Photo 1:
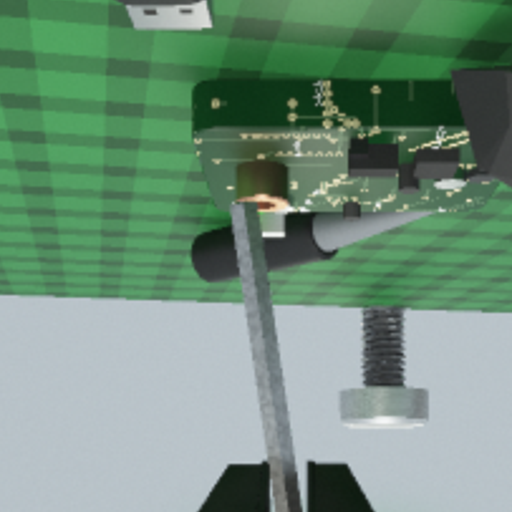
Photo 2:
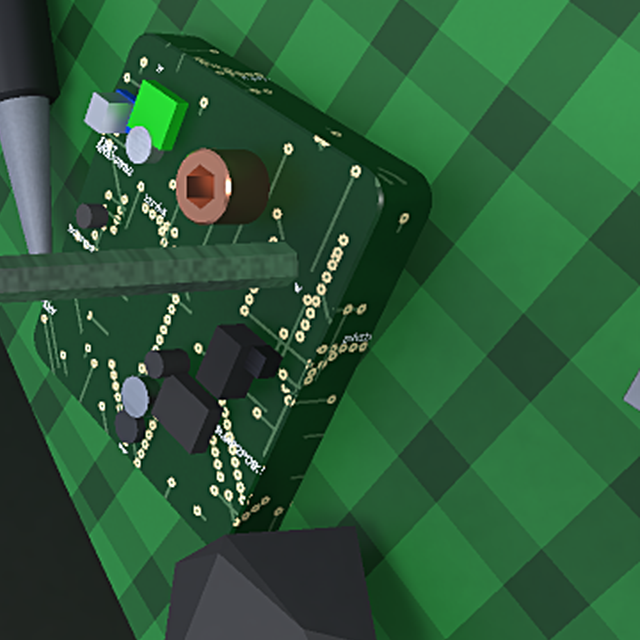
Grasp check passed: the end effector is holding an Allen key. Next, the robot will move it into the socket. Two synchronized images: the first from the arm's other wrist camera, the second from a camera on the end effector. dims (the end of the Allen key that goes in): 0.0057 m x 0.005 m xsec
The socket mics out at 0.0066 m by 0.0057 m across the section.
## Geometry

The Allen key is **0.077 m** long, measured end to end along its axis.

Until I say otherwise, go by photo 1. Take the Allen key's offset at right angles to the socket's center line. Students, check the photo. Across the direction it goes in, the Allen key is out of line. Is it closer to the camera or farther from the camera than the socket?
Closer
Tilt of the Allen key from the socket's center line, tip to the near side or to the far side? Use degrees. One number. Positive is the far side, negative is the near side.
-10
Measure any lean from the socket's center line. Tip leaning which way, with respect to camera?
Toward the camera.
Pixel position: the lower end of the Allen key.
[243, 202]
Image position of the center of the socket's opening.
[262, 205]
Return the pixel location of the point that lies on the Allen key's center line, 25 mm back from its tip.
[263, 338]
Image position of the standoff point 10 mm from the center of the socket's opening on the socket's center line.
[262, 252]
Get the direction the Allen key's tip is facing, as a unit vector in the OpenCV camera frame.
[-0.14, -0.99, -0.04]
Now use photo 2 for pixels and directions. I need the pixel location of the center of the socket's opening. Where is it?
[200, 186]
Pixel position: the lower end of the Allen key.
[288, 263]
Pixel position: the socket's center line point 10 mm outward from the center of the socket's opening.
[146, 186]
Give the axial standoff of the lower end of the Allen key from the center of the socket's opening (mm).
6.6
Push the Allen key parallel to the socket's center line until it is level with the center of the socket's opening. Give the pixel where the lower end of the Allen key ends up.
[326, 262]
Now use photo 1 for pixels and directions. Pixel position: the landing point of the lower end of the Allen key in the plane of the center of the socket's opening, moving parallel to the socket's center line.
[243, 167]
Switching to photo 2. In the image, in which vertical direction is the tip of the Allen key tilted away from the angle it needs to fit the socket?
Up
